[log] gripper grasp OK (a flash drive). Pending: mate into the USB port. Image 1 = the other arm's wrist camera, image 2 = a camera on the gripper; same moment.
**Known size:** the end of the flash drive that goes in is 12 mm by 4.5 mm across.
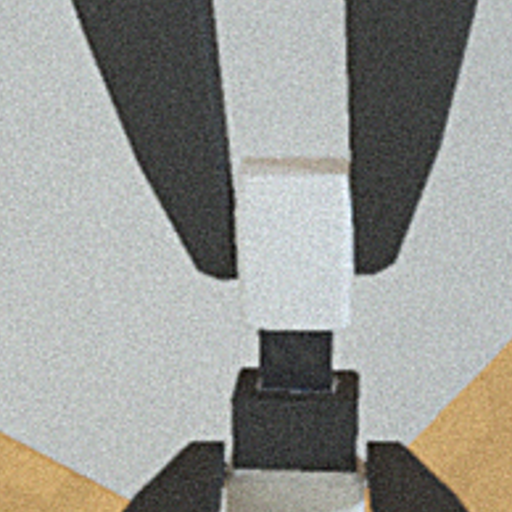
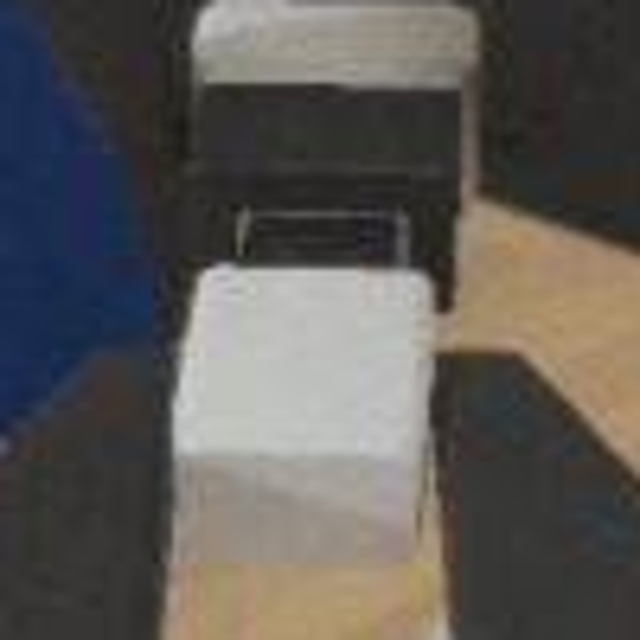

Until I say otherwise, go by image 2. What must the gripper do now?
Swing the flash drive's back end 5° away from the camera, pivoting on its leading end. Then push it straight in.
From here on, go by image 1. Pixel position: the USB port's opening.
[296, 384]
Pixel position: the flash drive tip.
[296, 382]
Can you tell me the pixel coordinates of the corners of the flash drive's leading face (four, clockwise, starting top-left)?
[262, 375], [332, 376], [332, 390], [259, 388]
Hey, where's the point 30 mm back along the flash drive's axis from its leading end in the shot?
[294, 207]
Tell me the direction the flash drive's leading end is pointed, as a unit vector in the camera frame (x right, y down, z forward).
[0.01, 0.83, 0.56]
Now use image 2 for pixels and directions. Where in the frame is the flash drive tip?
[323, 244]
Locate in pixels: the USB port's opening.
[323, 242]
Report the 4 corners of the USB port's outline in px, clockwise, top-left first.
[245, 214], [401, 218], [400, 269], [246, 265]
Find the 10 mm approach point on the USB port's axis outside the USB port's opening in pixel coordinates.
[316, 315]
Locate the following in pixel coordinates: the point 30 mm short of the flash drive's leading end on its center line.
[301, 457]
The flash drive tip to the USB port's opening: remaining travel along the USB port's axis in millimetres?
0 mm
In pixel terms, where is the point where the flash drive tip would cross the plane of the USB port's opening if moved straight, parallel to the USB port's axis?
[323, 242]
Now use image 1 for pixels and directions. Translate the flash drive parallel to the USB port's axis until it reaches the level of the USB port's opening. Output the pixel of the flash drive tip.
[296, 384]
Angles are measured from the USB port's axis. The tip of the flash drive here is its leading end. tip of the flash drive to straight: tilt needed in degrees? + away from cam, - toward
-5°
